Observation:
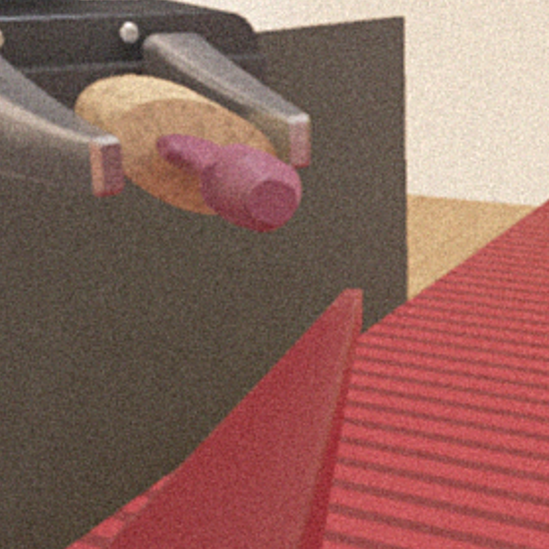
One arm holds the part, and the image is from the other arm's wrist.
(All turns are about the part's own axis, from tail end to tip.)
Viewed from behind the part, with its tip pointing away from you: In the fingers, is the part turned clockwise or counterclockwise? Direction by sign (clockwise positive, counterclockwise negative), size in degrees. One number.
-26
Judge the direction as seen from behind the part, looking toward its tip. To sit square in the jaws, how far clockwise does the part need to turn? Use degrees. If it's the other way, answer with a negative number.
26
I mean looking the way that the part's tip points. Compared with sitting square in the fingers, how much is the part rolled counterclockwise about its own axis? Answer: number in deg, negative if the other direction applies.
26
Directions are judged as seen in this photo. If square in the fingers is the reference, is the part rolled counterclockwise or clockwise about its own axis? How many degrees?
Clockwise, 26 degrees
